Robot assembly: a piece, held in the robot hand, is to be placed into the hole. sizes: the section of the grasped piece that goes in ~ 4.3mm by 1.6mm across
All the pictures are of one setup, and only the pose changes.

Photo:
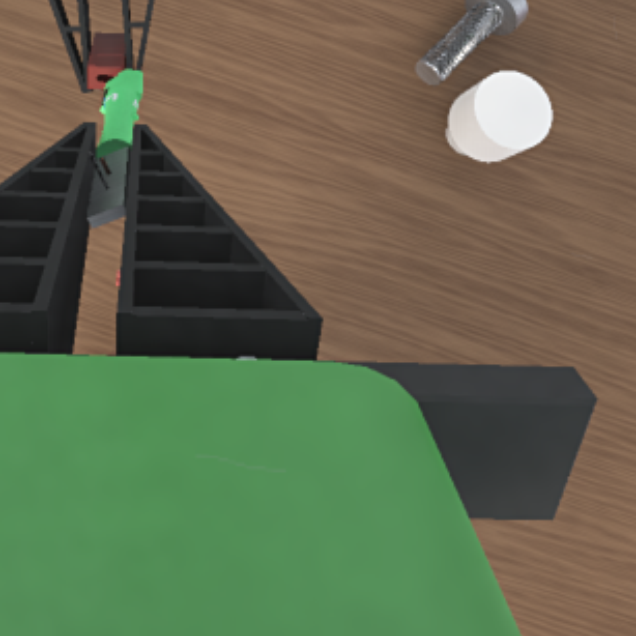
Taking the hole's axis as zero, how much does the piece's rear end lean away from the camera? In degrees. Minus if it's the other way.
-7

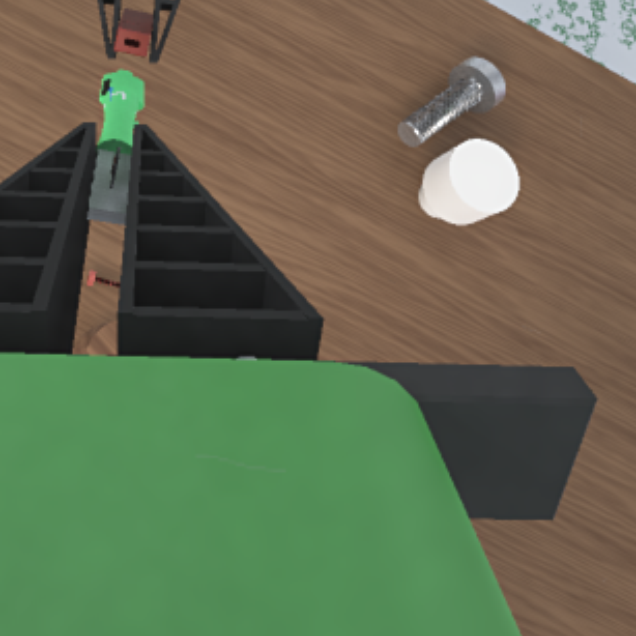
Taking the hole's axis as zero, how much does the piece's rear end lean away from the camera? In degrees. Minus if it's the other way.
-1

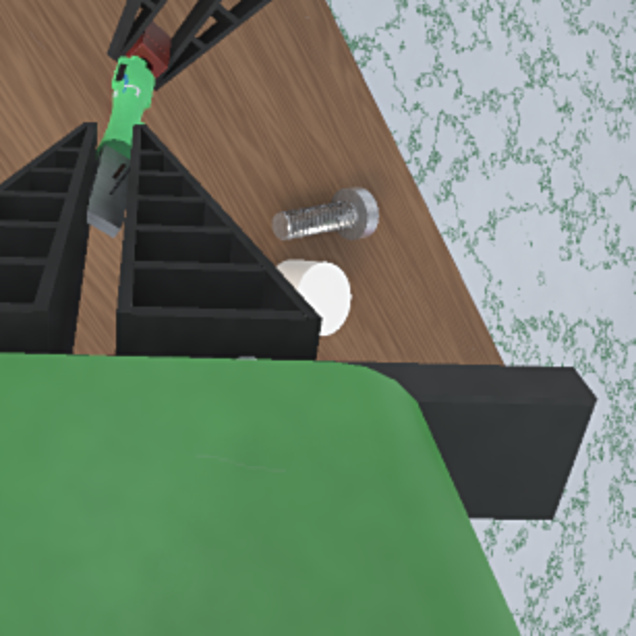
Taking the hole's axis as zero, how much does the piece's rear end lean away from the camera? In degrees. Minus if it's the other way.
0

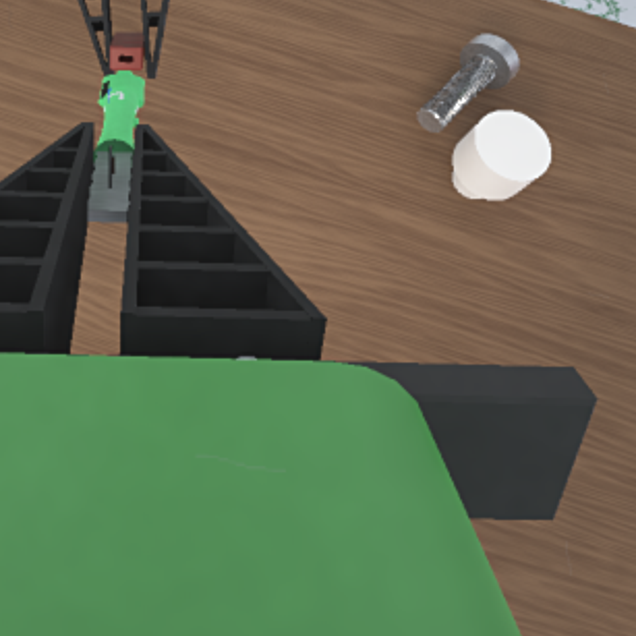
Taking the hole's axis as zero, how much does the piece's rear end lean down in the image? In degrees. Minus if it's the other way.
4

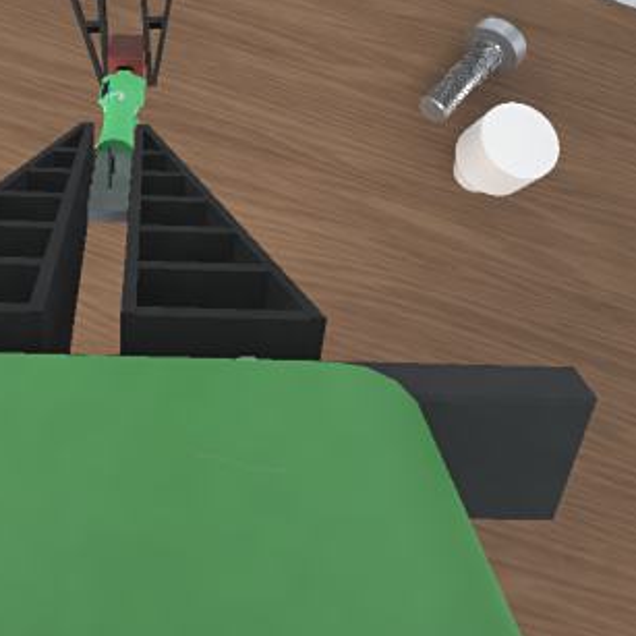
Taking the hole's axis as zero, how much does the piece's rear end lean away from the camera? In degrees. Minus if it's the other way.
0

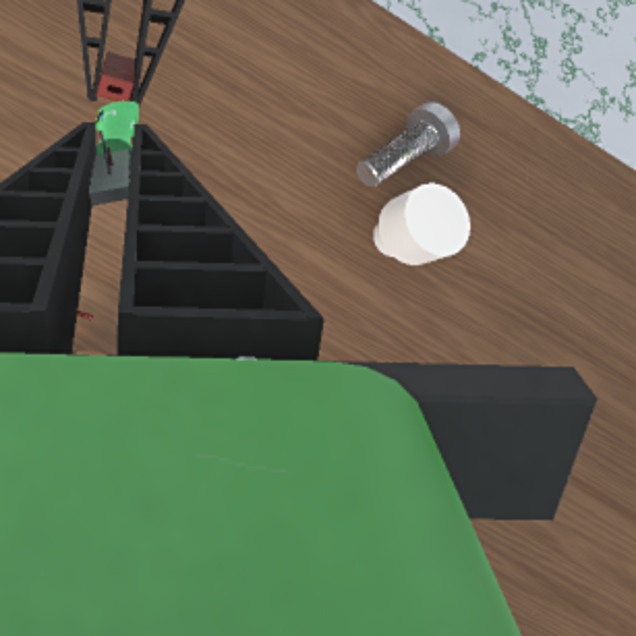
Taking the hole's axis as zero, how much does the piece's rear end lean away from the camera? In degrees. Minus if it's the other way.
-9

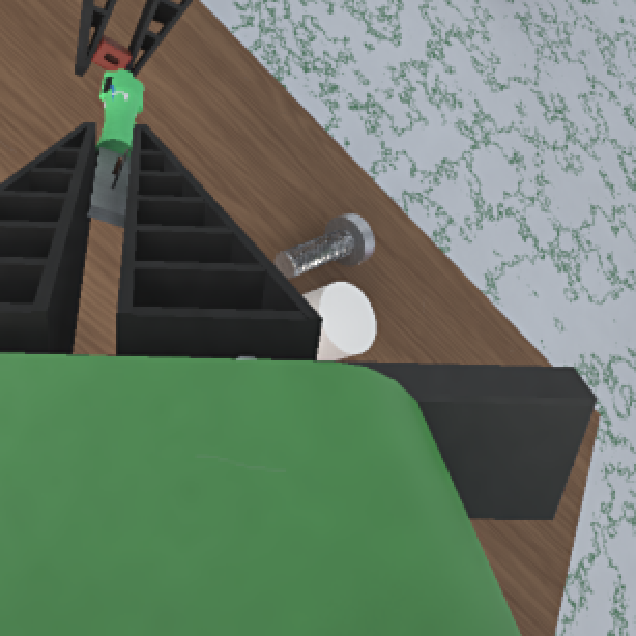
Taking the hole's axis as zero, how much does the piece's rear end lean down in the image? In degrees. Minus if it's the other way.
10

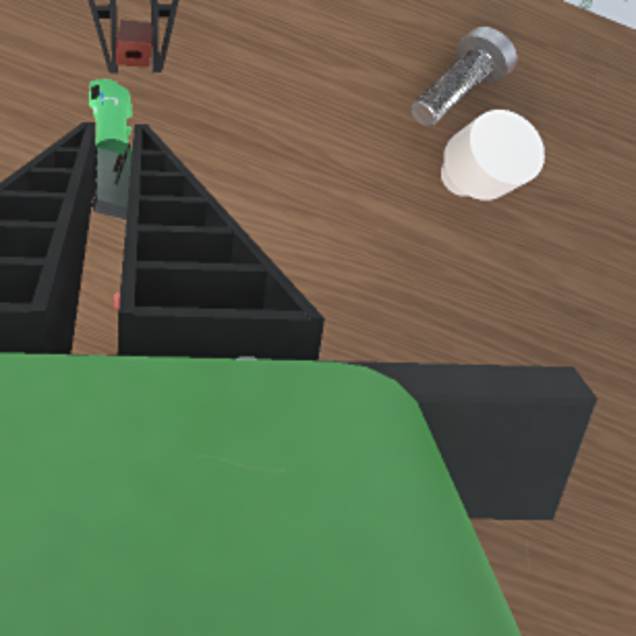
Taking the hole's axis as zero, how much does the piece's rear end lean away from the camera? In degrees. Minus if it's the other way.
-3
